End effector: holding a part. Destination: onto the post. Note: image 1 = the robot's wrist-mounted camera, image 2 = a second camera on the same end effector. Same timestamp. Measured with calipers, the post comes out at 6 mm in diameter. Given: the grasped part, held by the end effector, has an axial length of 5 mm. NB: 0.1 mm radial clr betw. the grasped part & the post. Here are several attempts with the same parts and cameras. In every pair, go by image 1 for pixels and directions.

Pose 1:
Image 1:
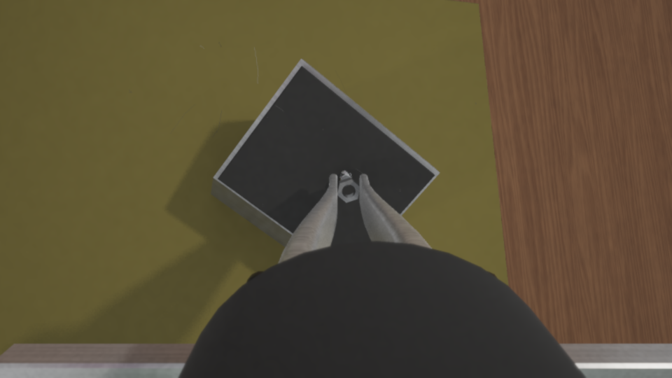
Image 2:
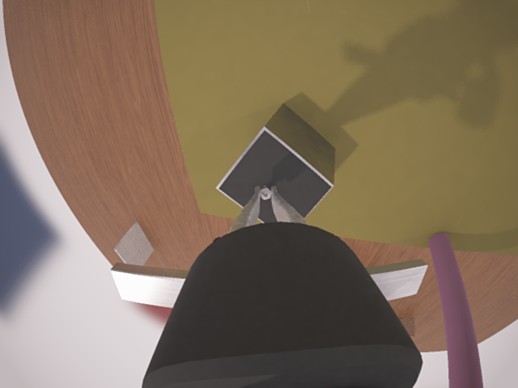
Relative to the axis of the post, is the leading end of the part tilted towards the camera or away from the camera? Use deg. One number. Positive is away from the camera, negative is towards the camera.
+2

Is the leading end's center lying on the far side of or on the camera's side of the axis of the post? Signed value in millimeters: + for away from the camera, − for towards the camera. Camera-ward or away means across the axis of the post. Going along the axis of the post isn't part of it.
+1.7

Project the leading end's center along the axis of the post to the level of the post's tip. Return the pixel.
(347, 184)

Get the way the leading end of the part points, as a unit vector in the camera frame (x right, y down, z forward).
[-0.05, -0.25, 0.97]

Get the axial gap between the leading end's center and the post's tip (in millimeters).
7.3 mm

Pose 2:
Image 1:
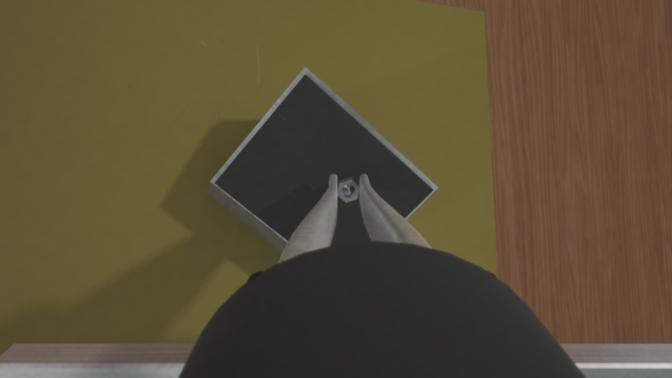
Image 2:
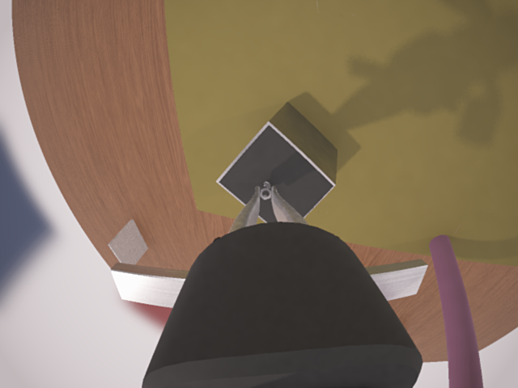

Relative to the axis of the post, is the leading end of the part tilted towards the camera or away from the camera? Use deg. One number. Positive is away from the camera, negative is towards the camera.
+3

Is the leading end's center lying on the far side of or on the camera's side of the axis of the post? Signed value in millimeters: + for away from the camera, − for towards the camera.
-3.4

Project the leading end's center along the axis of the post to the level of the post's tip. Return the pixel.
(347, 185)

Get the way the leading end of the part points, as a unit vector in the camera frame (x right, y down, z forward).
[-0.01, -0.25, 0.97]

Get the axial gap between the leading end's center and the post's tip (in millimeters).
4.5 mm
